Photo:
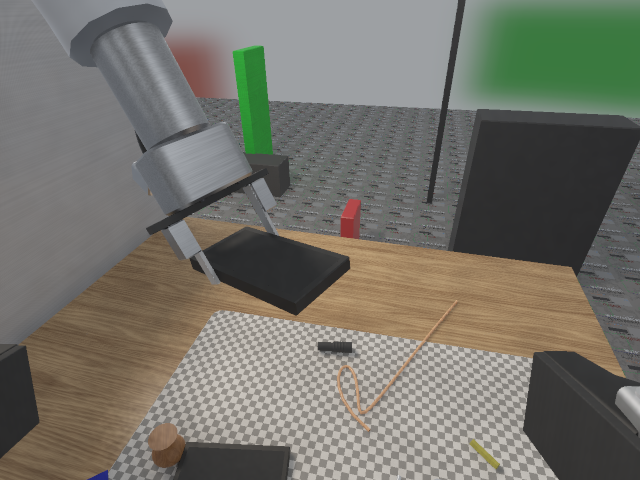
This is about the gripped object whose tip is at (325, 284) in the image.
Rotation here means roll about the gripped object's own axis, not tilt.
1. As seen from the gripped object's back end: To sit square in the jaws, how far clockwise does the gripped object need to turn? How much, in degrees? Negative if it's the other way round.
4
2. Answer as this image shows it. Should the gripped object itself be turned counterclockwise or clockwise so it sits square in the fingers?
Counterclockwise
